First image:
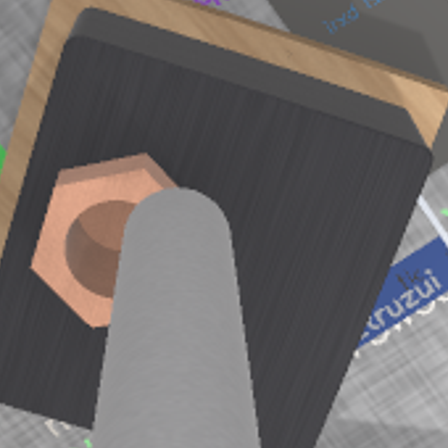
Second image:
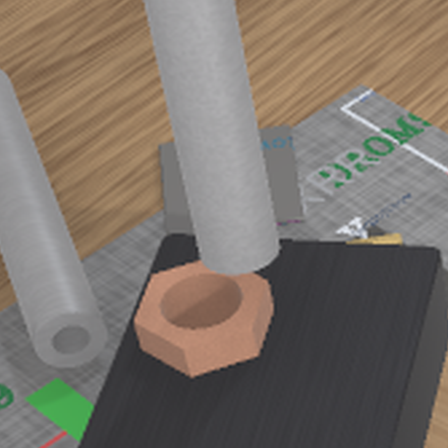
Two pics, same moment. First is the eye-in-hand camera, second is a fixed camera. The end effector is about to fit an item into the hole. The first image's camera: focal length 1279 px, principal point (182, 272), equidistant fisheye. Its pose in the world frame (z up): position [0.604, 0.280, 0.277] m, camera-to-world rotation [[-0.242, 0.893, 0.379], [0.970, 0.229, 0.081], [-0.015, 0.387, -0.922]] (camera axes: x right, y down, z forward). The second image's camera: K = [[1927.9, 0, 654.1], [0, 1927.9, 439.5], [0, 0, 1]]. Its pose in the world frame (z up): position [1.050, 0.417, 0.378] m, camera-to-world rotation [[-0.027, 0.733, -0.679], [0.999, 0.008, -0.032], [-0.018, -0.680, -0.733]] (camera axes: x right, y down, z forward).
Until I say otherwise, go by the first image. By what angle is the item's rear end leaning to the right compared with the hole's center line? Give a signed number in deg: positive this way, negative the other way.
0.3
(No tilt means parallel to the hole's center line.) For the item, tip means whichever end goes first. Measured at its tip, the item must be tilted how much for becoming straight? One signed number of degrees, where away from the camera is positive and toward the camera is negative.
-5.7°
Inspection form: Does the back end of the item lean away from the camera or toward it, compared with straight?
The back end leans 5.7° toward the camera.
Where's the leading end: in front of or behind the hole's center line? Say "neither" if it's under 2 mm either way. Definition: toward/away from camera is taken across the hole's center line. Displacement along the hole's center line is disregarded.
in front
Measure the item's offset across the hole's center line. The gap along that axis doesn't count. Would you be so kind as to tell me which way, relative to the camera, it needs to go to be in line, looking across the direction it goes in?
Away from the camera
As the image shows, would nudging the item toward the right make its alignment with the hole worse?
Yes
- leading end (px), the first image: (177, 239)
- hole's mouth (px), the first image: (117, 250)
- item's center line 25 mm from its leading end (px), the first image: (176, 280)
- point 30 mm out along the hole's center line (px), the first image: (106, 314)
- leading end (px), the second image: (240, 251)
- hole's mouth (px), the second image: (201, 301)
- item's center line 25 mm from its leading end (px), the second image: (223, 167)
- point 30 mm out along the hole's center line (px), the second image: (177, 209)
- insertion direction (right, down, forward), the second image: [0.02, 0.68, 0.73]
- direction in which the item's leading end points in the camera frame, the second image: [0.02, 0.75, 0.66]
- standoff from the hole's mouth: 9.2 mm
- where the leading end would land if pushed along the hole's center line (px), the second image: (246, 278)
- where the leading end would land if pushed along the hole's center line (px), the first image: (177, 222)
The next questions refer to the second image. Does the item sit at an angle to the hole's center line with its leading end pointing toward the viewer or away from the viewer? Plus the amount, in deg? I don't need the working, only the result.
toward, 5.5°
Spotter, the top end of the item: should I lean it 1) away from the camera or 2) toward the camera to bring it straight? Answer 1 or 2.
2
